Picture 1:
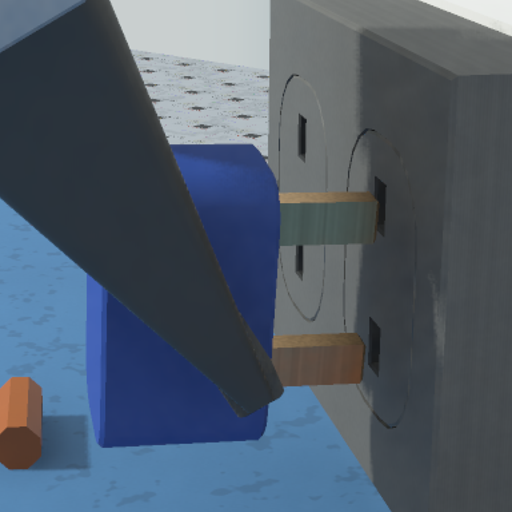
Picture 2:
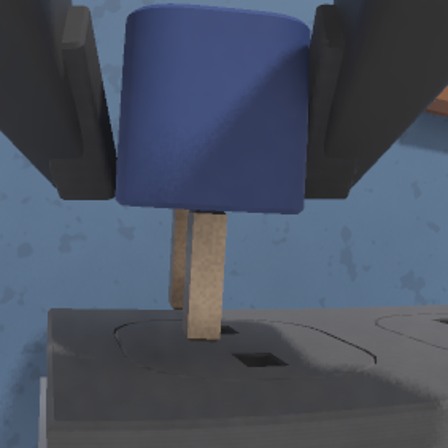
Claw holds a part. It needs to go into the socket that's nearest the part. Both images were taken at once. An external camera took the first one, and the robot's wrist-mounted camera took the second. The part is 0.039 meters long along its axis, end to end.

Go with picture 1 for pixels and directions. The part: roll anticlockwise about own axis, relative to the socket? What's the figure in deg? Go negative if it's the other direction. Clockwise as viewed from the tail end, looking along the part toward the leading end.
-5
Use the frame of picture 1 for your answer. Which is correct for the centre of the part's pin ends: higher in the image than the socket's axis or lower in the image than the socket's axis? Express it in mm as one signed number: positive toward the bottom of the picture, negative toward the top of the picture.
+1.6
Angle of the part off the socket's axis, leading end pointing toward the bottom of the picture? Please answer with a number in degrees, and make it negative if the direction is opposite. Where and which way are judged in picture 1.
+2
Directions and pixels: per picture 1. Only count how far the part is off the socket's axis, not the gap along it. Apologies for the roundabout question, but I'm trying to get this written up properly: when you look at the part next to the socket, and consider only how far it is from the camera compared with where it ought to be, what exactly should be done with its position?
Move it farther from the camera
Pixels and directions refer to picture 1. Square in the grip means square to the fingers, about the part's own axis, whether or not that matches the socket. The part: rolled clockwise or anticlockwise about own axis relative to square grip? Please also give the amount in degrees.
Anticlockwise, 8°
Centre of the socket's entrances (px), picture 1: x=376, y=277
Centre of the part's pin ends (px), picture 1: x=368, y=289
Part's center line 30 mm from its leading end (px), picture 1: x=160, y=295
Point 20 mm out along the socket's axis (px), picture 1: x=245, y=285
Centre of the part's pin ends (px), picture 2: x=190, y=320
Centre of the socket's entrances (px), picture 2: x=236, y=343
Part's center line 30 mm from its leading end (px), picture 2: x=201, y=109
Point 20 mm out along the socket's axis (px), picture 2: x=241, y=206
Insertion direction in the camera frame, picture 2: [-0.03, 1.00, 0.01]
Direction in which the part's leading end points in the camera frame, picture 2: [-0.05, 1.00, 0.03]
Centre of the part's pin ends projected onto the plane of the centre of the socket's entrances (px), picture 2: x=189, y=345
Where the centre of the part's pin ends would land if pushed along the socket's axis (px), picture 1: x=392, y=287
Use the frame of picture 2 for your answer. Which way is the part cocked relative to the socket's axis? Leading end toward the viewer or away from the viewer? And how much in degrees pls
Away, 1°
